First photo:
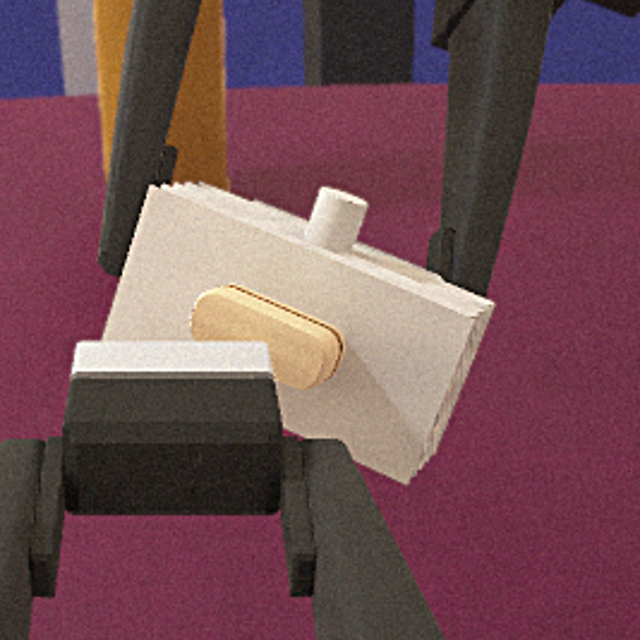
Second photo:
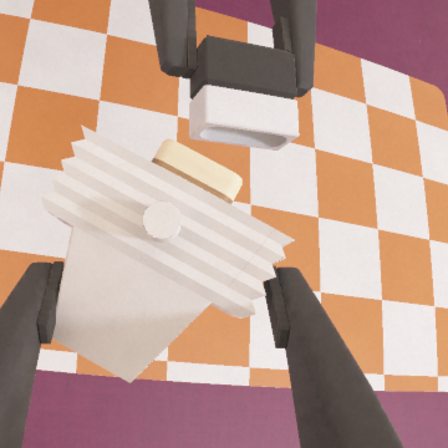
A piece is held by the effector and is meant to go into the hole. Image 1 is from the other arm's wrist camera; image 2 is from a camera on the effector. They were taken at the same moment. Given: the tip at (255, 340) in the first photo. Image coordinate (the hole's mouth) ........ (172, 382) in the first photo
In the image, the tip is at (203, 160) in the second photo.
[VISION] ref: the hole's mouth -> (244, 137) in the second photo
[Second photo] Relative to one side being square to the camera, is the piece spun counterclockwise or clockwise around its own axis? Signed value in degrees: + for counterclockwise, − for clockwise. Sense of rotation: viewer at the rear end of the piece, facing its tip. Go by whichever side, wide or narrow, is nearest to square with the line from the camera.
+4
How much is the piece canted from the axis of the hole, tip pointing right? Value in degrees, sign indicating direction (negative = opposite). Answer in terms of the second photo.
+28
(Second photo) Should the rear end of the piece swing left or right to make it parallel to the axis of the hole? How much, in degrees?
28° right
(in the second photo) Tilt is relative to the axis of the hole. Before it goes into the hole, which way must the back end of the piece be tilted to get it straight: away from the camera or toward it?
The back end must be tilted 3° toward the camera.
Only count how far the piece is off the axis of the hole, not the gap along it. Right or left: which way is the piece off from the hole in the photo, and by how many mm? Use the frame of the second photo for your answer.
Left, 9.5 mm
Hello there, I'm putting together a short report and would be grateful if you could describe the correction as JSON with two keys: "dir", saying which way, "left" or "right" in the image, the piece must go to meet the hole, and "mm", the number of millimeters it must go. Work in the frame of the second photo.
{"dir": "right", "mm": 9.5}
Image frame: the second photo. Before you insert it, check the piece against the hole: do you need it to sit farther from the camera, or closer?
Farther
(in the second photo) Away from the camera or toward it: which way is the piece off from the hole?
toward
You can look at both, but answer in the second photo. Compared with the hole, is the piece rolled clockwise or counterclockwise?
Counterclockwise
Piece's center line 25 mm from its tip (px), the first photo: (313, 315)
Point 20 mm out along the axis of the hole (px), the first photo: (172, 322)
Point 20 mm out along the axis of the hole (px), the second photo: (245, 217)
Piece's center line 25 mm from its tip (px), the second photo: (150, 256)
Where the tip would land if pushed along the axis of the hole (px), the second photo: (204, 127)
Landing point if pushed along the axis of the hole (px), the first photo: (259, 366)
